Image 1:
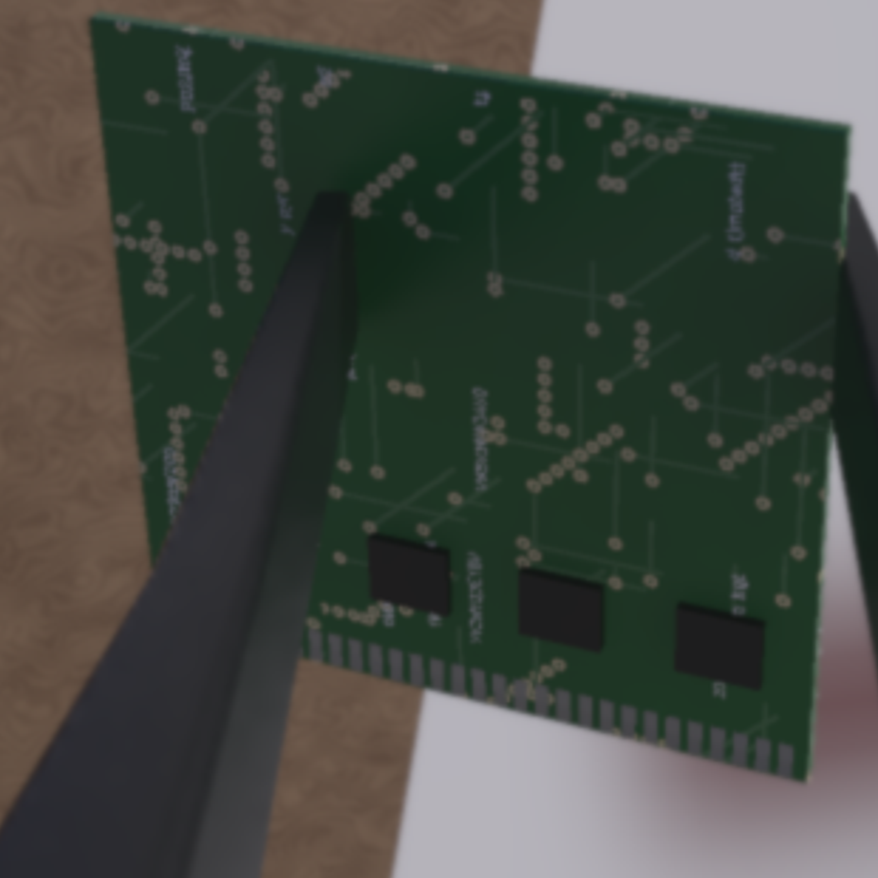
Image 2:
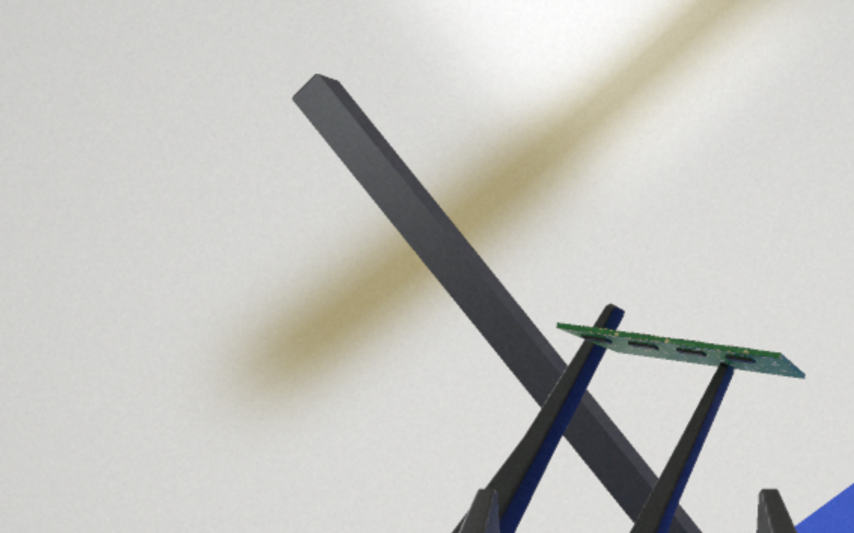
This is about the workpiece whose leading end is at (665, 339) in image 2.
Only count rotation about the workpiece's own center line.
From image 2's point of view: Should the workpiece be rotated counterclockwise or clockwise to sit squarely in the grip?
Clockwise

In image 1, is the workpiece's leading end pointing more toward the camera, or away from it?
Away

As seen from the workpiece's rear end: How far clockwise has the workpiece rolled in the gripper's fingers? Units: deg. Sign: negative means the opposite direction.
19
